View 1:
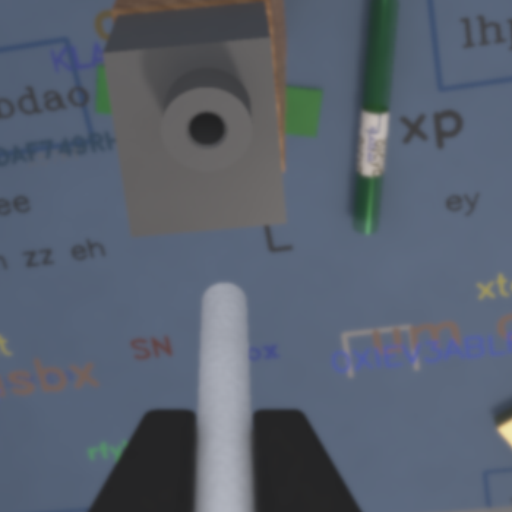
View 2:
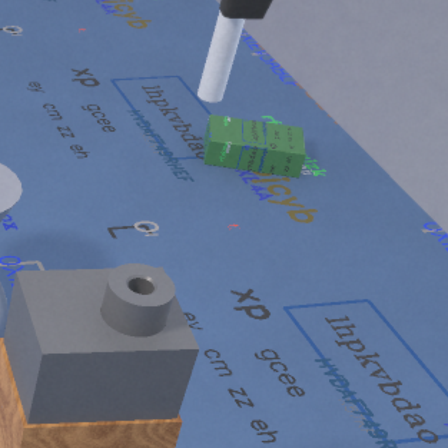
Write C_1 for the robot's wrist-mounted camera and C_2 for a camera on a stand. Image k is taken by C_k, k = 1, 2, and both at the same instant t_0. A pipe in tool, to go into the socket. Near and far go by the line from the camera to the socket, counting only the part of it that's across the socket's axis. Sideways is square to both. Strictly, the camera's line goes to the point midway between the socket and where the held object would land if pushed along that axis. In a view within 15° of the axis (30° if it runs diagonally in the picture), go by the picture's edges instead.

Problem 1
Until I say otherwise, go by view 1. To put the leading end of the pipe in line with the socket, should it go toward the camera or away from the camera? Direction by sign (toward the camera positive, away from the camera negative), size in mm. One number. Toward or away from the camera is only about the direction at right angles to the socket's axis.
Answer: -3

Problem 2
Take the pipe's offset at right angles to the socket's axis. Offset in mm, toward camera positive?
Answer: 3 mm

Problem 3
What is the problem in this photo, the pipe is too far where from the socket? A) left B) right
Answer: B

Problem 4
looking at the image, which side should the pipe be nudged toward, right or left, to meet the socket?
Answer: left
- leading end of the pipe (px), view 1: (224, 302)
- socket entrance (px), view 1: (206, 130)
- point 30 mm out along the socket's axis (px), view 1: (203, 199)
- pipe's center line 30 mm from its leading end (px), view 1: (224, 466)
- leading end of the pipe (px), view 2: (209, 95)
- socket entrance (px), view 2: (141, 284)
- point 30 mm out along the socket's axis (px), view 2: (164, 199)
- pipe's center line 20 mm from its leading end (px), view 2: (229, 24)
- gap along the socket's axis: 65 mm
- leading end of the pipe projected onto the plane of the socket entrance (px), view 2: (154, 293)
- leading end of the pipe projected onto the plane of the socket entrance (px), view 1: (223, 116)
